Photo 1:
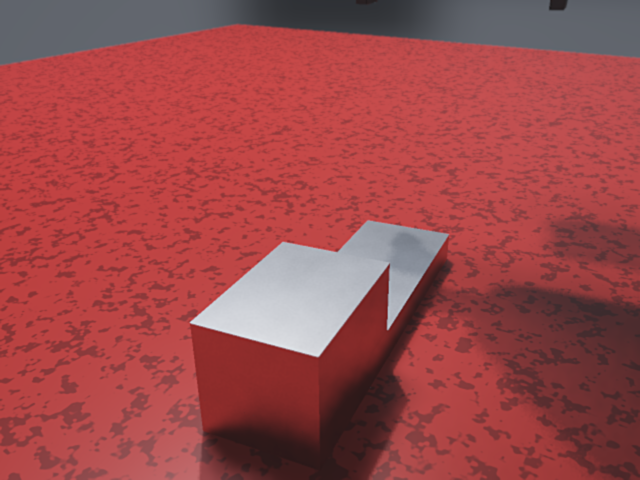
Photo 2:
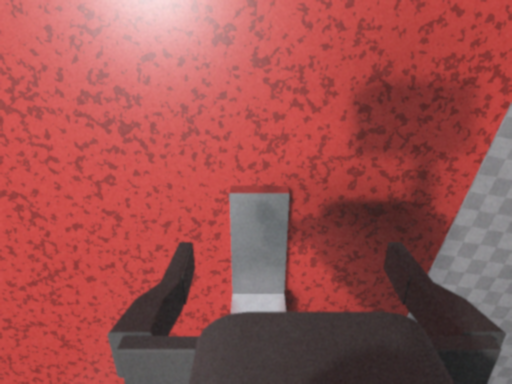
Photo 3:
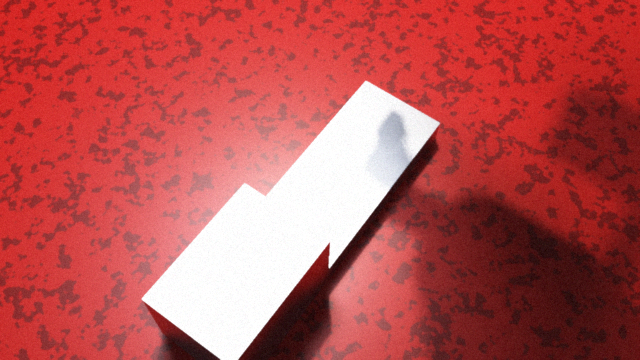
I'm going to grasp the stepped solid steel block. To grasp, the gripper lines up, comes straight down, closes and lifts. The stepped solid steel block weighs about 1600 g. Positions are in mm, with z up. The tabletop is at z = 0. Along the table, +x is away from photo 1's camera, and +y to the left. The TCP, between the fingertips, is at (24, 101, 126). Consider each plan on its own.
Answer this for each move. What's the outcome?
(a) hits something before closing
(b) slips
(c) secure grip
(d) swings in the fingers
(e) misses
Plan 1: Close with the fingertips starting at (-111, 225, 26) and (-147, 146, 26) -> d
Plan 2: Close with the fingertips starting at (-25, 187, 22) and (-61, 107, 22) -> e
